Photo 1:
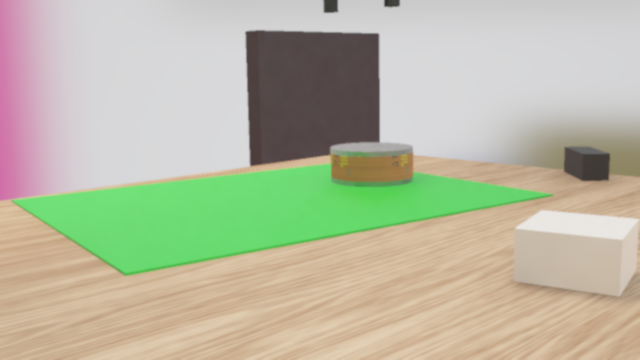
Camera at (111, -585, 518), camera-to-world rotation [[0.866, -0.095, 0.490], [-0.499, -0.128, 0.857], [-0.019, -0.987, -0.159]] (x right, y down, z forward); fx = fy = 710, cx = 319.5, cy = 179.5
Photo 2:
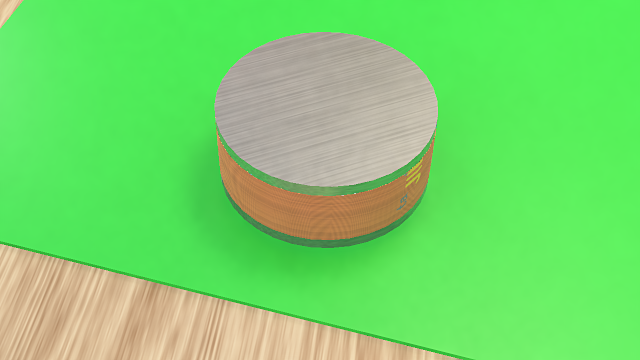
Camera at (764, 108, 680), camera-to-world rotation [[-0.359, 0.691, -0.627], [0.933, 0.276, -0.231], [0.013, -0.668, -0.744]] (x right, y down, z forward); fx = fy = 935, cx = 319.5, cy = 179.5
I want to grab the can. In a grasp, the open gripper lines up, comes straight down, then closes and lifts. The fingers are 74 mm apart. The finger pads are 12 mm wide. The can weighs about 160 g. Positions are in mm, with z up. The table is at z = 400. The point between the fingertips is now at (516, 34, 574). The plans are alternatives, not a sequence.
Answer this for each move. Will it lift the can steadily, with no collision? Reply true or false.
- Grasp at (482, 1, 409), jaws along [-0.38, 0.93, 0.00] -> false
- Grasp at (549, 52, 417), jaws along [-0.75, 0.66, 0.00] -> false
